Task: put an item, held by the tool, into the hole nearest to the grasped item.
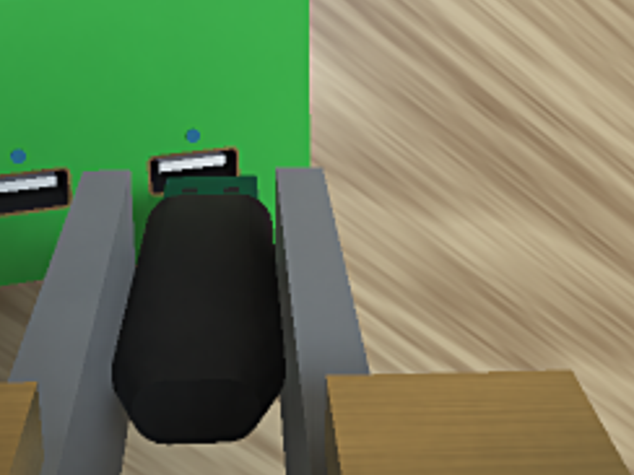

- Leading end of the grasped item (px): [212, 191]
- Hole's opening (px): [194, 171]
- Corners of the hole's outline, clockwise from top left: [149, 159], [235, 148], [236, 182], [151, 193]
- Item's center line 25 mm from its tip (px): [206, 270]
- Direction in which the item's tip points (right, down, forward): [-0.03, -0.26, 0.97]
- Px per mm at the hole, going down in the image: 6.6
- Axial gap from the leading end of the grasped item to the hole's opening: 0.0117 m
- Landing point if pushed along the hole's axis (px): [191, 165]
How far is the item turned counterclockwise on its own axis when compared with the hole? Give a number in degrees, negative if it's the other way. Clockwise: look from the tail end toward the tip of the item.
-0.5
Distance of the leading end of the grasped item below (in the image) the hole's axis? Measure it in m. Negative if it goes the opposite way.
-0.0010
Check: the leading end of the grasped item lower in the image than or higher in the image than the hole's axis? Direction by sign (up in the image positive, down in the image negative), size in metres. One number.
0.0010
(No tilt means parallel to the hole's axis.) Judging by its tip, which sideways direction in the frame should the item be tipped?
Left
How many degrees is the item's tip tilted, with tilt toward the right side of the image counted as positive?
16.7°
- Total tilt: 16.7°
